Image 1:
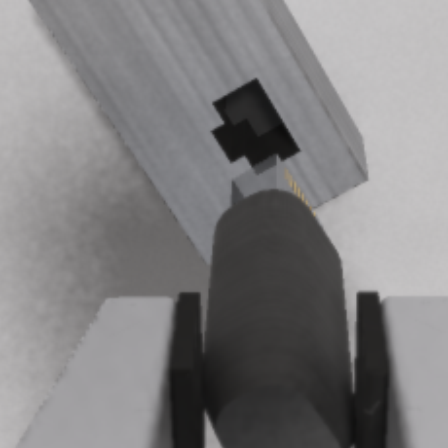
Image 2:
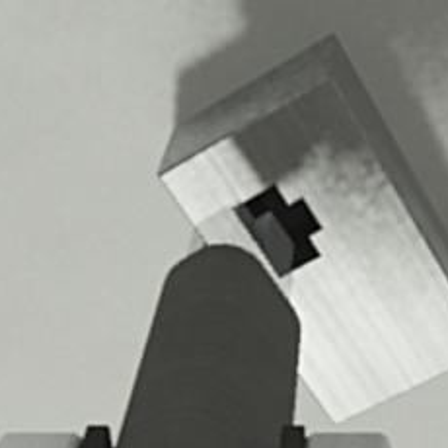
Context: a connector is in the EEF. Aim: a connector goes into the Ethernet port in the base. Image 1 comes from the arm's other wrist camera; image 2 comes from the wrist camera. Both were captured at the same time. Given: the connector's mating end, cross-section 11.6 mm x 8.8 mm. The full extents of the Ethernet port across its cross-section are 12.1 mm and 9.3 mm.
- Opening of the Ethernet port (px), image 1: (256, 127)
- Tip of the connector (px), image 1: (278, 201)
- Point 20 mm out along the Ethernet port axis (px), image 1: (254, 184)
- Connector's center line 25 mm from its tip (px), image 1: (278, 289)
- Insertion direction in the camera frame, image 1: [0.01, -0.51, 0.86]
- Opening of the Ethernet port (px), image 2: (277, 232)
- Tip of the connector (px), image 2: (244, 249)
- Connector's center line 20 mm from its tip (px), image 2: (229, 331)
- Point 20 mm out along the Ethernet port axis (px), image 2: (267, 304)
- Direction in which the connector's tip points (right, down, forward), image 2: [0.00, -0.62, 0.79]
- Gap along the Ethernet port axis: 14.6 mm
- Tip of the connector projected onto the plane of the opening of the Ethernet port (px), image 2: (254, 199)
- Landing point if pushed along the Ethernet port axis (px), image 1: (278, 159)
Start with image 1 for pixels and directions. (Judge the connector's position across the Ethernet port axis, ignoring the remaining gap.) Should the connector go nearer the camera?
Yes
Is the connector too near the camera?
No
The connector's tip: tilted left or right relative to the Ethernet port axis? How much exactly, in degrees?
0.0 degrees
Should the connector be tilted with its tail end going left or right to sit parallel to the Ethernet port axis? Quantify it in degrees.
0.0 degrees
